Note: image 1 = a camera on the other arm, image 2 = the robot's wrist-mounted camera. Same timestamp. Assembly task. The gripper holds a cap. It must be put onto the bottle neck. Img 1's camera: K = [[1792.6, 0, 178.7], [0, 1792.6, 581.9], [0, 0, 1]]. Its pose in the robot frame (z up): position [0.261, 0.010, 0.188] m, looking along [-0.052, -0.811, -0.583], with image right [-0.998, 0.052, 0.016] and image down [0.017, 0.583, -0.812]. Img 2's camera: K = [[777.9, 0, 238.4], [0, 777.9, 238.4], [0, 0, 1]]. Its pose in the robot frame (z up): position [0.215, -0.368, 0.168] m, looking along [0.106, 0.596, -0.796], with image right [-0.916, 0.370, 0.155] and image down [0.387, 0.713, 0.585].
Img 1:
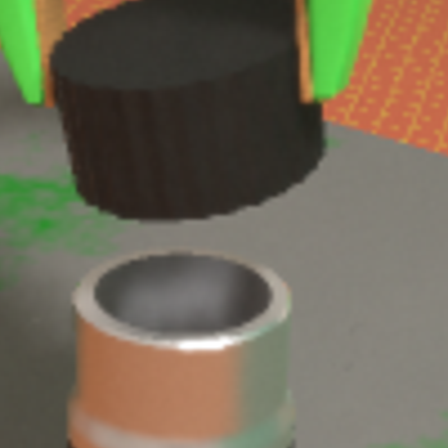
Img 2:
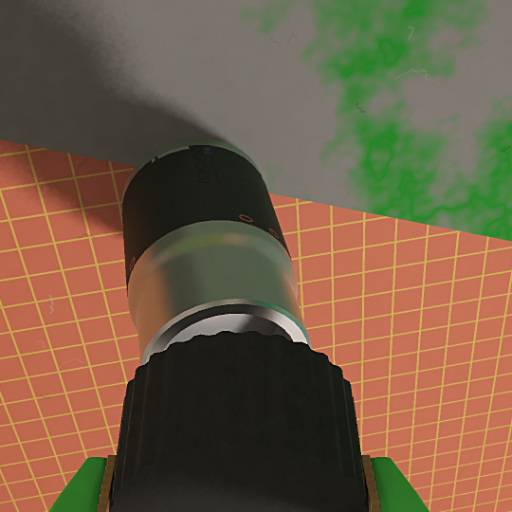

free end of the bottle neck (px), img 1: (183, 292)
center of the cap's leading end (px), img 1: (199, 162)
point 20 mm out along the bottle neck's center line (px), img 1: (185, 176)
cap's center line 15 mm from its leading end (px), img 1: (185, 73)
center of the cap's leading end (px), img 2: (238, 407)
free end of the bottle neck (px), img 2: (227, 367)
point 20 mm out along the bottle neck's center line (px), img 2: (243, 444)
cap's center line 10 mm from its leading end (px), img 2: (238, 455)
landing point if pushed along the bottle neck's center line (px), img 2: (224, 335)
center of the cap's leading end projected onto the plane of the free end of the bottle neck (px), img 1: (197, 269)
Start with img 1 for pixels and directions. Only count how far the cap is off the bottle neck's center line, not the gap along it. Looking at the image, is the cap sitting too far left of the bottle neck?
No
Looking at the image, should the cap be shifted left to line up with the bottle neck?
Yes
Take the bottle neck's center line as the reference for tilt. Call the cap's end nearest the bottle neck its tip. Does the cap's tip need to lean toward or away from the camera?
It needs to lean toward the camera.
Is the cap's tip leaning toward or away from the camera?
It's leaning away from the camera.
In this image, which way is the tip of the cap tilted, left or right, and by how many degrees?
Right, 10 degrees
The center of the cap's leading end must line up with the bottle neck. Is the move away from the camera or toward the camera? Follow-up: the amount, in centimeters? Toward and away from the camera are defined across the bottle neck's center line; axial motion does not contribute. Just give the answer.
0.88 cm toward
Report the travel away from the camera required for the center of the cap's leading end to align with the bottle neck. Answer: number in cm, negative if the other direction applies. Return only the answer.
-0.88
